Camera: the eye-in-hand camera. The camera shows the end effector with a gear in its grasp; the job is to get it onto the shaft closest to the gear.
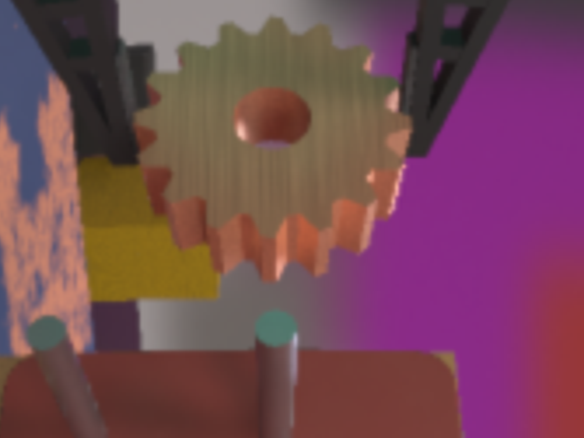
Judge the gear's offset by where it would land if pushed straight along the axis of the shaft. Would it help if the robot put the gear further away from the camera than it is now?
Yes
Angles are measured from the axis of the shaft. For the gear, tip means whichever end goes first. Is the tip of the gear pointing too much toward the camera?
No
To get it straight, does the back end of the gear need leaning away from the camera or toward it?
Away from the camera
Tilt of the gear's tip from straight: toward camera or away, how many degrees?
Away, 10°
